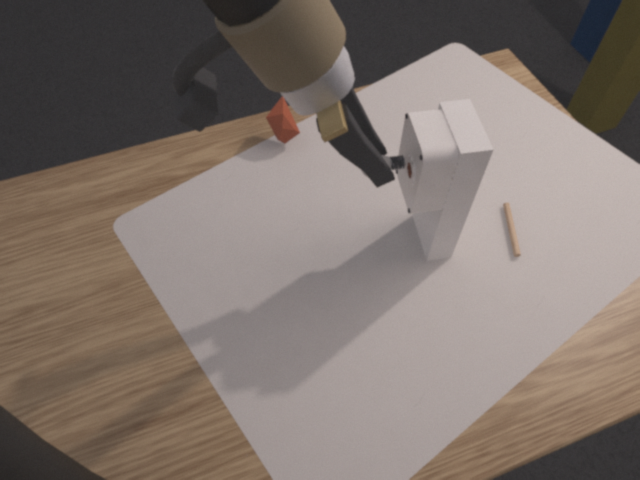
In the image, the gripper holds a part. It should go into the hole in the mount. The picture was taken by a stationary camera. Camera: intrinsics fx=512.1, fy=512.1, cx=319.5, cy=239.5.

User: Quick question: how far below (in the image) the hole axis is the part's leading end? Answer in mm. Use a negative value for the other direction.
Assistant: -9

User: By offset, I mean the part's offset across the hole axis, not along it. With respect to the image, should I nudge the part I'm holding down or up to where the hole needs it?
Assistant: down

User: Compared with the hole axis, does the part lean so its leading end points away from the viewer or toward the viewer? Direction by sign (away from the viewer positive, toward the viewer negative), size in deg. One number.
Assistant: 0.2

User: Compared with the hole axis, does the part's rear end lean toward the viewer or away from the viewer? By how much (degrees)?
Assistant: 0.2° toward

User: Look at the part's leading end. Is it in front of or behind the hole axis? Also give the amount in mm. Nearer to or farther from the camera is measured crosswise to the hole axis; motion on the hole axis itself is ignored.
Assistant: Can't tell exactly from this view: somewhere between 3 mm in front and 11 mm behind. A closer look or another angle would help.
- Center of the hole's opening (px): (409, 170)
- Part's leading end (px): (403, 161)
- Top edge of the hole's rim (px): (408, 162)
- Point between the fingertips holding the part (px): (381, 167)
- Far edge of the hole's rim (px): (407, 170)
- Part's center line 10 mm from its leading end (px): (393, 163)
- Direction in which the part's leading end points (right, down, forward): [0.99, -0.14, 0.08]

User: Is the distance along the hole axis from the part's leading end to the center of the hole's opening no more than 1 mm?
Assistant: No
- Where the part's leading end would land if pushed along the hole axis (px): (406, 161)
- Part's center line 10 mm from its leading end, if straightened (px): (393, 163)
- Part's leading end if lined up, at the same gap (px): (406, 170)
